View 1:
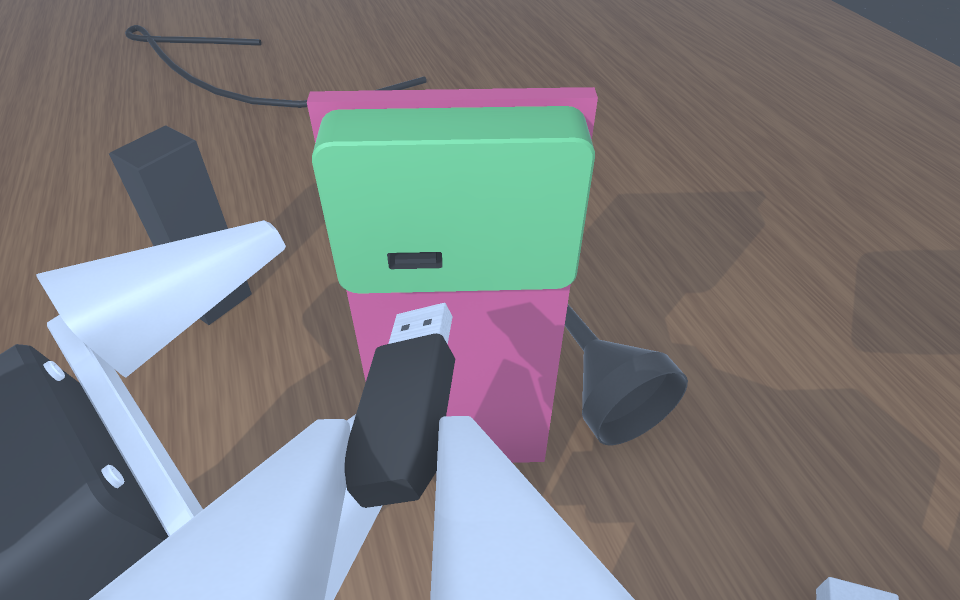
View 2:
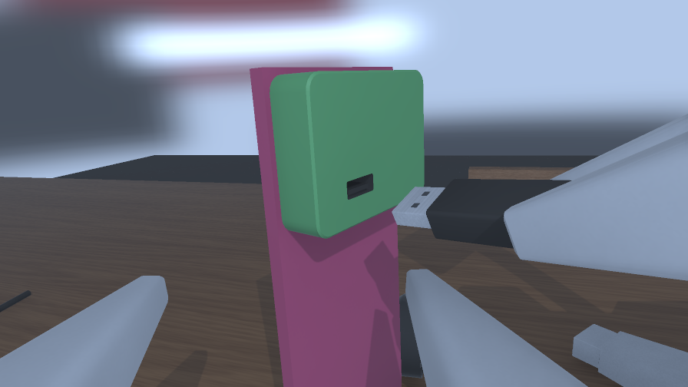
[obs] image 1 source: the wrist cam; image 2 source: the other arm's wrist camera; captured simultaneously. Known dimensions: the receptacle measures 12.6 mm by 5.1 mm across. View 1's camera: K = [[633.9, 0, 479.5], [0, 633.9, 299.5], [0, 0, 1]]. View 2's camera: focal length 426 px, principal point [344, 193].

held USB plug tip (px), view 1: [424, 315]
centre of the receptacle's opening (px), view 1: [415, 260]
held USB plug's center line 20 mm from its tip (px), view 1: [409, 381]
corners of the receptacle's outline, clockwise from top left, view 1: [386, 252], [441, 251], [442, 268], [389, 269]
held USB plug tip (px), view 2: [405, 205]
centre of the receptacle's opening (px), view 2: [360, 186]
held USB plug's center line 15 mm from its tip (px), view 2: [454, 208]
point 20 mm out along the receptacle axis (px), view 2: [424, 193]
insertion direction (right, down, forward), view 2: [-0.79, -0.11, 0.61]
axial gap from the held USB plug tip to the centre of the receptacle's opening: 13.1 mm
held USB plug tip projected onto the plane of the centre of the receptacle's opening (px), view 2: [366, 199]
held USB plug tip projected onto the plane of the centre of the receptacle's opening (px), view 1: [426, 274]

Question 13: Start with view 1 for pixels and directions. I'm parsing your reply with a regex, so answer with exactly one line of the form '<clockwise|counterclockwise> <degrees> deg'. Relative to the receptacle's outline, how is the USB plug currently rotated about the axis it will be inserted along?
counterclockwise 21 deg

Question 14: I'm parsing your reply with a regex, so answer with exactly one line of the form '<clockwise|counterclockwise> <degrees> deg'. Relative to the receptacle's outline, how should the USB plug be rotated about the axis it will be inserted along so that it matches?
clockwise 21 deg

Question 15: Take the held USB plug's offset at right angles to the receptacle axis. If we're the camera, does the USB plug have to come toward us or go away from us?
toward us

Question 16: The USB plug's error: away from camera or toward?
Away from the camera.

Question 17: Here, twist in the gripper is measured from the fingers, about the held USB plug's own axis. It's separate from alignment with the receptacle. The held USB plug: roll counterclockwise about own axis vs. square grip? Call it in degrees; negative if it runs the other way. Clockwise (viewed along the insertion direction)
+21

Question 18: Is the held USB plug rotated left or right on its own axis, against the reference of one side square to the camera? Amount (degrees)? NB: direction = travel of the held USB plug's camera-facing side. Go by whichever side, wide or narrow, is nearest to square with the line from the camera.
34° left

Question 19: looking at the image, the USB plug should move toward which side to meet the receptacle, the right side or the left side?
the left side

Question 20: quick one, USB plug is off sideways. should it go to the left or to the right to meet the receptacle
to the left

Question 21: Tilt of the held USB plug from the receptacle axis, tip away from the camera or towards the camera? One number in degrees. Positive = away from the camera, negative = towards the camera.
+5

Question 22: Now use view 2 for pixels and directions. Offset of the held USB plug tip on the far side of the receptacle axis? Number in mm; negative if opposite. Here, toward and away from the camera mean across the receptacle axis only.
+3.5

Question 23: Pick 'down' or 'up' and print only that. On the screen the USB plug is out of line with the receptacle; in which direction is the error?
down
